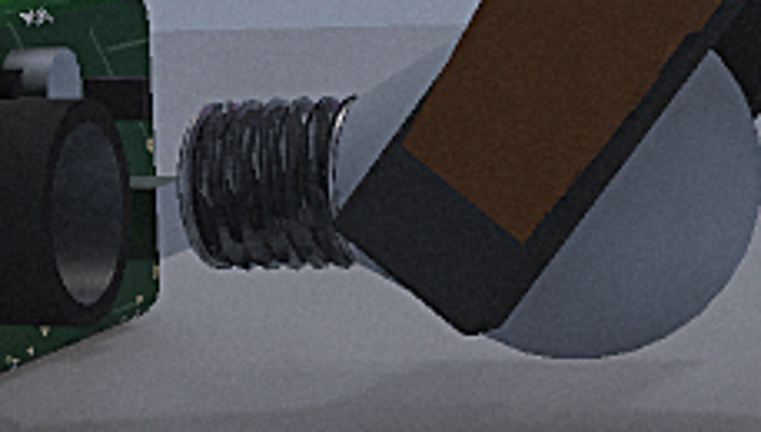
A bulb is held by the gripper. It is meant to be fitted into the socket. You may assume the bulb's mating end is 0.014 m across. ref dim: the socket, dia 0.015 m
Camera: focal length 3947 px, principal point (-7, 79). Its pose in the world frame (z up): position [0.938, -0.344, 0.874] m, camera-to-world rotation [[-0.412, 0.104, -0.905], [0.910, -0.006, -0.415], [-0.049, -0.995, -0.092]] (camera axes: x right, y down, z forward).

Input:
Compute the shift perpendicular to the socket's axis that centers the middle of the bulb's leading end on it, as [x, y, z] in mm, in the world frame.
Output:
[0.4, 0.0, -2.2]
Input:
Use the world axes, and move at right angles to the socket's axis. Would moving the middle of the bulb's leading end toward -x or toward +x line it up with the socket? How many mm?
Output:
0 mm
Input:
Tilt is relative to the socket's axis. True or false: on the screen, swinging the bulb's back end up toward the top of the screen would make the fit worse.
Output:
True
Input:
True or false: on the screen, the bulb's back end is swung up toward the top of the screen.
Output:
True
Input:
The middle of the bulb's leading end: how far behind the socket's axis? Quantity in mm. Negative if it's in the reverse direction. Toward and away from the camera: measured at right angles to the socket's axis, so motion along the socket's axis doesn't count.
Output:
0
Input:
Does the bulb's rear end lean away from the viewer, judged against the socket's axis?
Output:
no
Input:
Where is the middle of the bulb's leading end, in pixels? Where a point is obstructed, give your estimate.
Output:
(211, 186)
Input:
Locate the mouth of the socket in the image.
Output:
(87, 212)
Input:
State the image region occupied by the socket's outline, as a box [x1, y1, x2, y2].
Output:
[51, 121, 122, 303]
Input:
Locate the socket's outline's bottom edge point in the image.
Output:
(87, 303)
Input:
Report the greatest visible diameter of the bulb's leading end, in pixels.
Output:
165 px
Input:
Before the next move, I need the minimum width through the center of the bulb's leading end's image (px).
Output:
70 px
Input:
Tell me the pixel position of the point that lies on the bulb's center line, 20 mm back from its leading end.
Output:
(441, 179)
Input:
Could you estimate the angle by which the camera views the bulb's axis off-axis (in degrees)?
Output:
65°
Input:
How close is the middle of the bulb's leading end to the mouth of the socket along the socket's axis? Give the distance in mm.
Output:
11 mm
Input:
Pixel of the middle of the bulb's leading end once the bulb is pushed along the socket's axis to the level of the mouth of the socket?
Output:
(88, 185)
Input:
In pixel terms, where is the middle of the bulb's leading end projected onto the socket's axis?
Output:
(211, 213)
